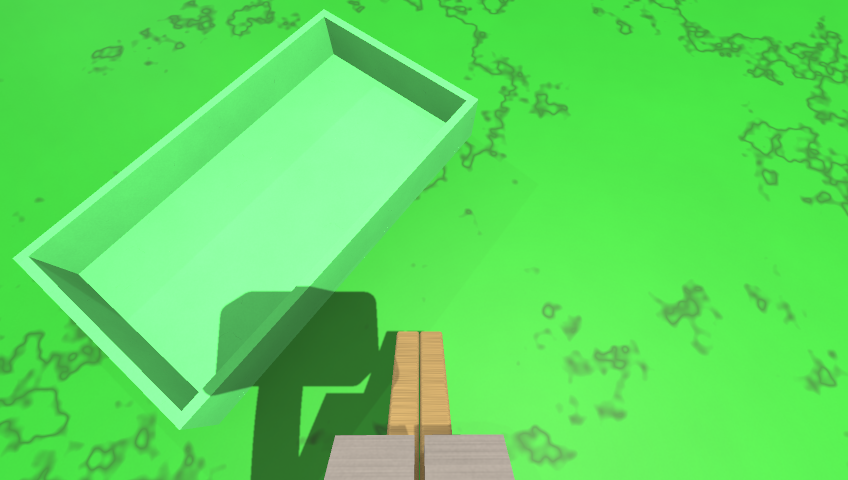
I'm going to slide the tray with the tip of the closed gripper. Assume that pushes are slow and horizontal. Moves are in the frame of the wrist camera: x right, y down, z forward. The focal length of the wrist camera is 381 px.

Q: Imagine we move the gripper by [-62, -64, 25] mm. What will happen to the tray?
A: It slides along with almost no turn.

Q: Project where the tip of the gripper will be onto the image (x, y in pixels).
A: [278, 183]

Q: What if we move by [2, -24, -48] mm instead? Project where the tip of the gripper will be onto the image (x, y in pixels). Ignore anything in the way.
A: [425, 300]

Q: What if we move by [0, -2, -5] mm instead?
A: [419, 345]

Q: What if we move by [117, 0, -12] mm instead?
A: [766, 356]
